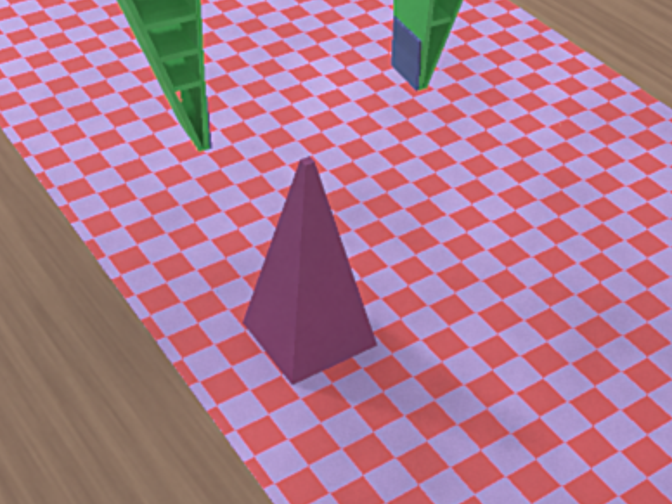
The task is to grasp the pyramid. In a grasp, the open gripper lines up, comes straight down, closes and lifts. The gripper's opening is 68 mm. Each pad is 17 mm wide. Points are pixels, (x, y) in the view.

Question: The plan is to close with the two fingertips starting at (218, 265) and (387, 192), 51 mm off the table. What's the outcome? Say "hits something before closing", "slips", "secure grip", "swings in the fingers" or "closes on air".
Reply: secure grip
